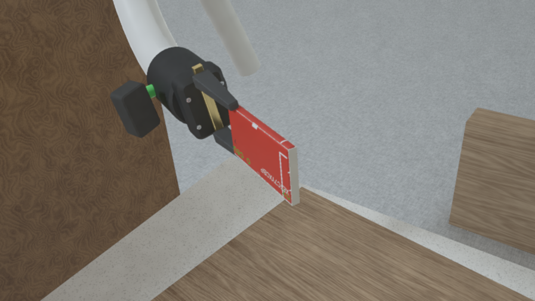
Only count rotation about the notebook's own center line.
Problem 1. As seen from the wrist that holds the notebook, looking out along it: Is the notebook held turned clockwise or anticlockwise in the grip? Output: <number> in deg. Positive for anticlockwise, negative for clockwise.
10
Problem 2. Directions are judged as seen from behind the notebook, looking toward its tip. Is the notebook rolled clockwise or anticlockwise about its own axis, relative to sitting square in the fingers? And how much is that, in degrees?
Anticlockwise, 10°
